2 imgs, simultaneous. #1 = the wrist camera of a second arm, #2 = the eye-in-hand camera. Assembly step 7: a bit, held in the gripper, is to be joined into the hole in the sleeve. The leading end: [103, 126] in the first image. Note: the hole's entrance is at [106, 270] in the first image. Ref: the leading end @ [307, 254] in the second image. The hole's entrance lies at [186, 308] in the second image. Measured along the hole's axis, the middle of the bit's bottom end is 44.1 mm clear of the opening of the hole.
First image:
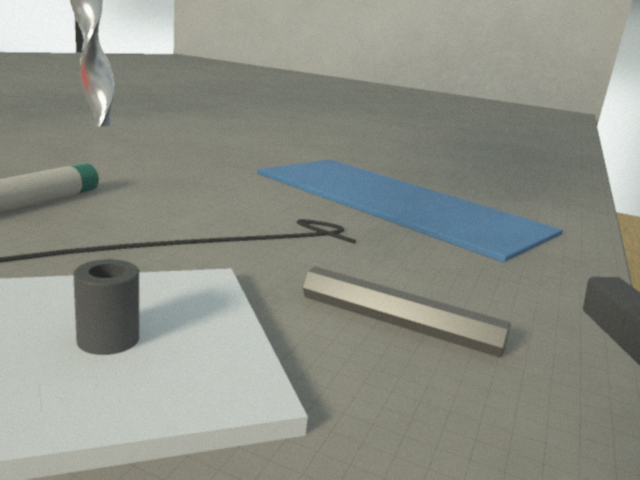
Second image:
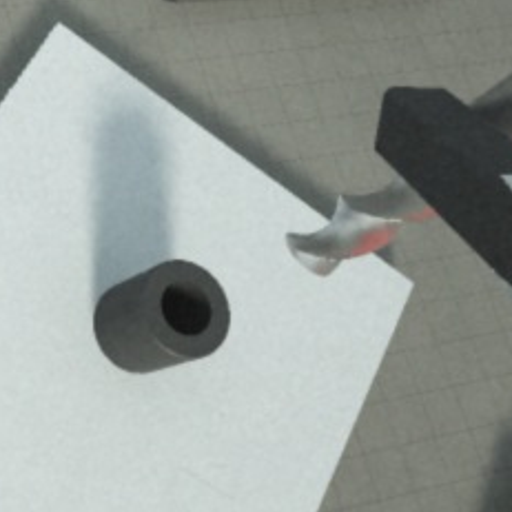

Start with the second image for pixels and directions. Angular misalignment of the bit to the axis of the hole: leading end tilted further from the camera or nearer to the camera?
further
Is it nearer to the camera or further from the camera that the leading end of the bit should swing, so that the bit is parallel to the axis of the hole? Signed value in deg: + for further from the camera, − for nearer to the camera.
-11
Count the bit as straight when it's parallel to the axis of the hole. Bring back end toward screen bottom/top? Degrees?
Toward screen bottom, 4°
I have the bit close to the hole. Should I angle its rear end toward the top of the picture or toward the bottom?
Bottom
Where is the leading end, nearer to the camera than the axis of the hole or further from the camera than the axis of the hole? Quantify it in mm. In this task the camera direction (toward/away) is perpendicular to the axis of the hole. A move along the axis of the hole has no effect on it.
nearer, 1 mm
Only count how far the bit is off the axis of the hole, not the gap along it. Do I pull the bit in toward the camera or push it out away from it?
Push it out away from the camera, 1 mm.
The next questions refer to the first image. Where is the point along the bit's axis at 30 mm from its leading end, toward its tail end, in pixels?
[87, 12]
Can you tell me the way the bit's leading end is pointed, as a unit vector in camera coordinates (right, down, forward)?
[0.05, 0.97, 0.23]
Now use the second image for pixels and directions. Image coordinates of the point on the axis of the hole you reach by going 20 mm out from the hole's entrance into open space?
[237, 288]
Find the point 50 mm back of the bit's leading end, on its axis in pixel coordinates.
[465, 155]
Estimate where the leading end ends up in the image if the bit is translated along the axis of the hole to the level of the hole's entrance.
[180, 303]
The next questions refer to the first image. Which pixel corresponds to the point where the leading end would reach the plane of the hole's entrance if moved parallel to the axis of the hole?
[107, 268]
